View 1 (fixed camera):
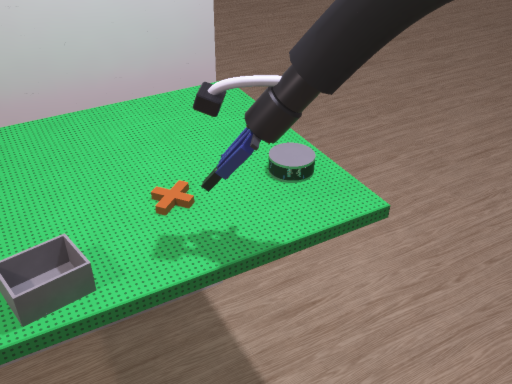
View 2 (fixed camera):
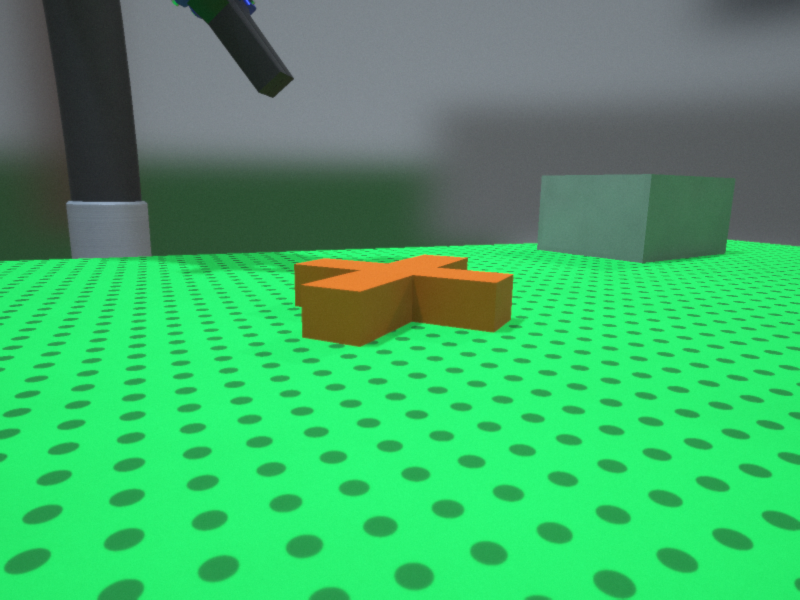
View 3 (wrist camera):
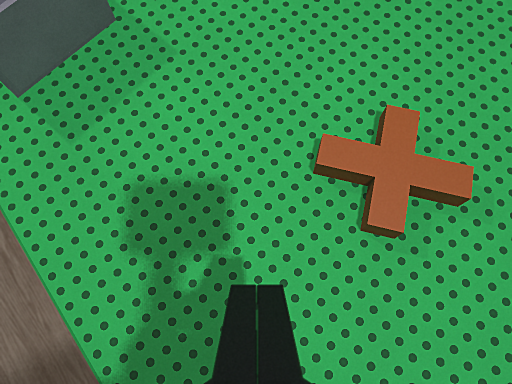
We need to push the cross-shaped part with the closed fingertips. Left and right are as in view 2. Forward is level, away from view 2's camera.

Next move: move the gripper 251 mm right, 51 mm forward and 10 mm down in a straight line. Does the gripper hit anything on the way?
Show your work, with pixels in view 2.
Path of the gripper's tip: [276, 85] to [743, 127]
Height above the table: 87 mm to 78 mm
Nothing is in the way.
Answer: No.
